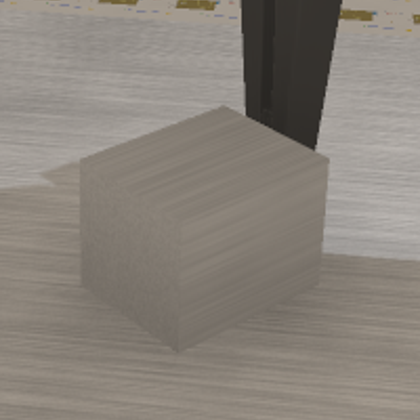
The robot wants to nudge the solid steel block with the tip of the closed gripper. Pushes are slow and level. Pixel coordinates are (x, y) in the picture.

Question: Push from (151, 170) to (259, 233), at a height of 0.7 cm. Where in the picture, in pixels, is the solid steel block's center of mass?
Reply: (202, 223)

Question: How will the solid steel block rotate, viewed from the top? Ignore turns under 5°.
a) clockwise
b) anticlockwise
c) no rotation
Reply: a
